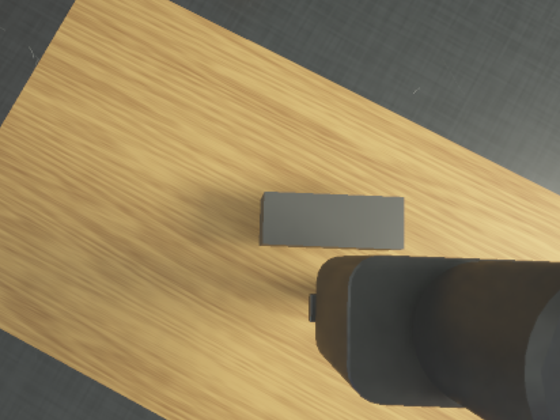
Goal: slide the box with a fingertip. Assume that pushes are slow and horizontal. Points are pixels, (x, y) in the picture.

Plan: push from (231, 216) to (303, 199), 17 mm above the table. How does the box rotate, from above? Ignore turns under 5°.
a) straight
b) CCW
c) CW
c
